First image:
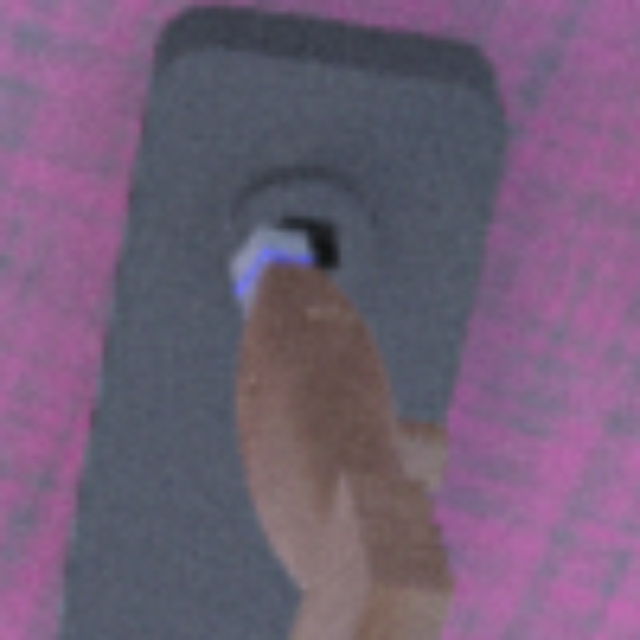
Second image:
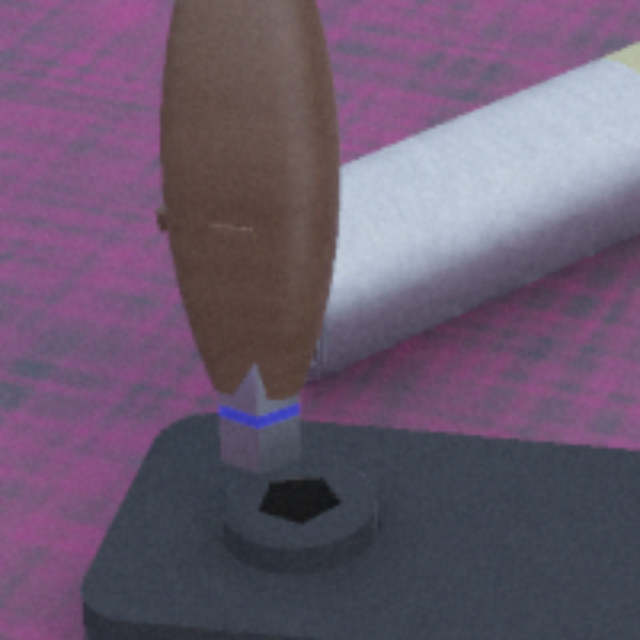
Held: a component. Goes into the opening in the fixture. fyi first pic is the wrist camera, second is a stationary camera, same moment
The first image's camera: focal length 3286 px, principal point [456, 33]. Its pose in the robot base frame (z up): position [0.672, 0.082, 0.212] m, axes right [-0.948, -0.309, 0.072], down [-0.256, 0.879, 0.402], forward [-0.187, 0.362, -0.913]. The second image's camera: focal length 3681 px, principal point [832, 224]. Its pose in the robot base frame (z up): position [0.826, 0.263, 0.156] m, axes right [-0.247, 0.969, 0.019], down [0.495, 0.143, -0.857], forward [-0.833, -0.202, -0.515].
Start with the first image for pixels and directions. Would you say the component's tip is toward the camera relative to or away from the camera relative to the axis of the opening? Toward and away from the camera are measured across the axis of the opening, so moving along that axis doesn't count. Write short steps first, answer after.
The first image: tip at [272, 258], opening at [303, 249]
The second image: tip at [261, 455], opening at [298, 498]
Let g be the gap along the axis, d the offset away from the first image's camera, and s the offset to the right in the first image
s ≈ -2.1 mm
In the first image it looks 0.4 mm out along the axis: 0.46 g + 0.89 d + 0.01 s = 0.4
In the second image it looks 3.0 mm out along the axis: 0.82 g - 0.04 d + 0.57 s = 3.0
Solving: g = 5.0 mm, d = -2.1 mm
Answer: Toward

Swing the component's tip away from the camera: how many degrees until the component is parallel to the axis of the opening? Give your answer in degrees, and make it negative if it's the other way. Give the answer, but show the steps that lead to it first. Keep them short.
If it were straight, the component would be seen about 28° from end-on
It's seen about 30° from end-on
Its tail end leans 30 - 28 = 2° away from the camera, so its tip points toward the camera
Answer: 2

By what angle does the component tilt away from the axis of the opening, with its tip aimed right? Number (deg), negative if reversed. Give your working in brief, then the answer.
Tip at [272, 258]
30 mm back along its center line: [336, 501]
If it were straight, that would be at [282, 495]
The difference has a component of 53.6 px right
At about 17.0 px/mm, that's 53.6 / 17.0 = 3.2 mm
Its tail end leans asin(3.2 / 30) = 6° that way, so its tip points left
Answer: -6

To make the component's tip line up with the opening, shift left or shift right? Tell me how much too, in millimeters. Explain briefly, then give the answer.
Tip at [272, 258], opening at [303, 249]
Gap along the axis ≈ 5.1 mm
Pushed straight in, it lands at [270, 224]
Its miss has a component of 31.3 px left
Scale that way ≈ 14.58 px/mm
Offset = 31.3 / 14.58 = 2.1 mm
Answer: Right, 2.1 mm
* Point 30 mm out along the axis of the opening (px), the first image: [317, 478]
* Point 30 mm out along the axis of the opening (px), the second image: [272, 113]
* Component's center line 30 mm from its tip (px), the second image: [246, 38]
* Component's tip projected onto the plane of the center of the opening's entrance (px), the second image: [266, 517]
